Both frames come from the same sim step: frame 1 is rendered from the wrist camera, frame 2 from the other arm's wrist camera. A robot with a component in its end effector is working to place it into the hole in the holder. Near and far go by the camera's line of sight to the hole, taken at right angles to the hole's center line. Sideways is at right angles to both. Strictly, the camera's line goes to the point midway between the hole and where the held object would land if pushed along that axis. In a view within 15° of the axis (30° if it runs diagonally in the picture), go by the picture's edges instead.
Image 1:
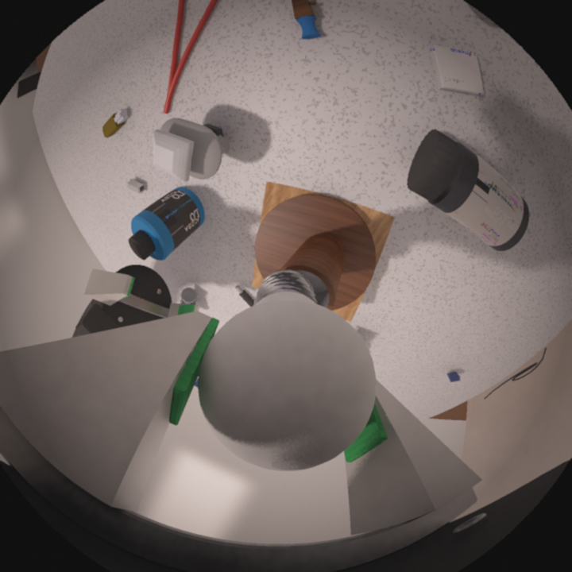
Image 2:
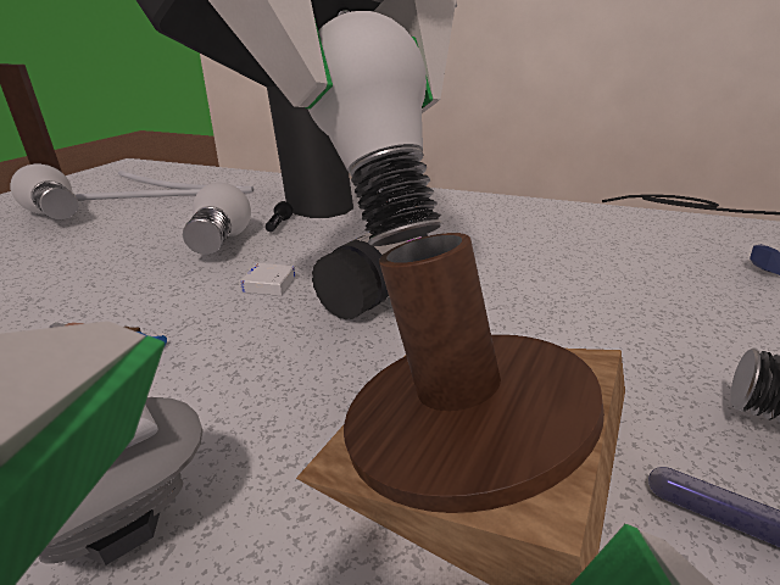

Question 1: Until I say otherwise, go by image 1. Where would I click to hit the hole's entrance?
(302, 295)

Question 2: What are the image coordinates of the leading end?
(285, 295)

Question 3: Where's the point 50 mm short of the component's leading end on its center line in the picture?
(286, 376)

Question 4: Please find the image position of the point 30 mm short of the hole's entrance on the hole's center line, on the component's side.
(280, 336)

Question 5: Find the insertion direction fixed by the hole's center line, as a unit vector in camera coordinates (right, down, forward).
[0.33, -0.46, 0.82]

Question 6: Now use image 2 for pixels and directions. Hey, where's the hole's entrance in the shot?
(424, 248)

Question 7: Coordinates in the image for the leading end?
(406, 235)

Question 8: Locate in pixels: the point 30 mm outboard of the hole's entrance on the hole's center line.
(402, 161)

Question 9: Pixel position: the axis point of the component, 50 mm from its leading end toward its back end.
(366, 92)

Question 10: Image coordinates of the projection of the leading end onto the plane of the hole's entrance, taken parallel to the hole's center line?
(411, 255)

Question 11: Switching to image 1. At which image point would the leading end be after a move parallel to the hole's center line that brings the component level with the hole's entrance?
(290, 288)

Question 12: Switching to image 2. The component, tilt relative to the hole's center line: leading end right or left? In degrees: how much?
right, 1 degree

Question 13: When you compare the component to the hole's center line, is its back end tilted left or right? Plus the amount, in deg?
left, 1 degree

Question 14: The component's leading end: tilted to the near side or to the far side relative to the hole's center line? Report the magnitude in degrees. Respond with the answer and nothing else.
near side, 21 degrees

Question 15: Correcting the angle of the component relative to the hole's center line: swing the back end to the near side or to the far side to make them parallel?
near side

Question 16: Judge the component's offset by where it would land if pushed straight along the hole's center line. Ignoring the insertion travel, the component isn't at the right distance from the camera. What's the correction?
Move it farther from the camera.

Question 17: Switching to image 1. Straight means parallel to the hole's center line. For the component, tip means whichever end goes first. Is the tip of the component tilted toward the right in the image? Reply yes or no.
no
